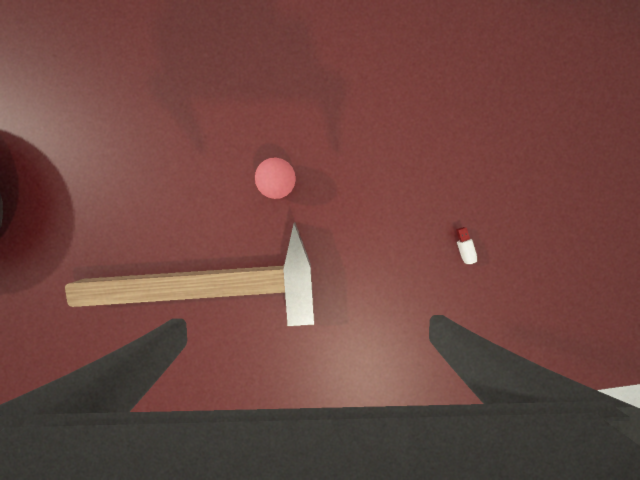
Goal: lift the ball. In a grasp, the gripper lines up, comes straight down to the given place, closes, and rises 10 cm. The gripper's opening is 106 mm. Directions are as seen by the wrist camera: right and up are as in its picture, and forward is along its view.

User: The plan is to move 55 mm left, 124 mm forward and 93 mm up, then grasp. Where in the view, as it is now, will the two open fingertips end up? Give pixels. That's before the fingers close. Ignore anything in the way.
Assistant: [186, 177] and [312, 177]

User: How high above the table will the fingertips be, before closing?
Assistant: 21 mm

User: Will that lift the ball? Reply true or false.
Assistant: true

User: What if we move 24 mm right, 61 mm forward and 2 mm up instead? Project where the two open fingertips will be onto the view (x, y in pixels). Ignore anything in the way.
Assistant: [267, 299] and [432, 297]

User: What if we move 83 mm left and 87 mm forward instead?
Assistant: [124, 295] and [273, 293]

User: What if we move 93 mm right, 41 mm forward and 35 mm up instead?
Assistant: [382, 248] and [563, 248]

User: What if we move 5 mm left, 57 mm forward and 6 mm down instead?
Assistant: [218, 313] and [388, 311]

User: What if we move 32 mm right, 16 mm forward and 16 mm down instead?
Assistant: [267, 355] and [481, 351]

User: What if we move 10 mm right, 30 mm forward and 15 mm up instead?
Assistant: [229, 286] and [426, 284]

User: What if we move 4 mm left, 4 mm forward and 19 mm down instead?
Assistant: [180, 373] and [416, 368]

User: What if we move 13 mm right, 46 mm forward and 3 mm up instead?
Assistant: [243, 302] and [422, 300]
